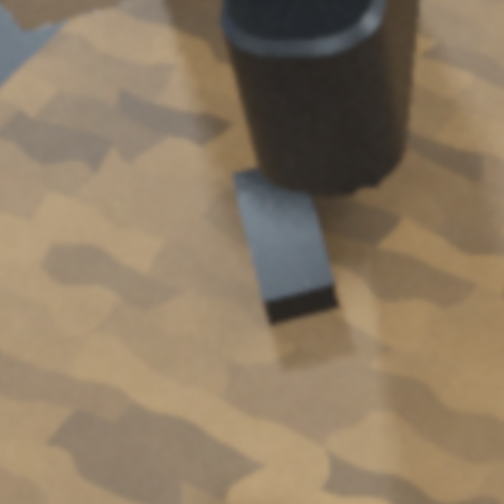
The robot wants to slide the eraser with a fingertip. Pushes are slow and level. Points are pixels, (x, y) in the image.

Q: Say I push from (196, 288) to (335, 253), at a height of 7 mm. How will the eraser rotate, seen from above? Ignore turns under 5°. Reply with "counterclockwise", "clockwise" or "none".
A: counterclockwise
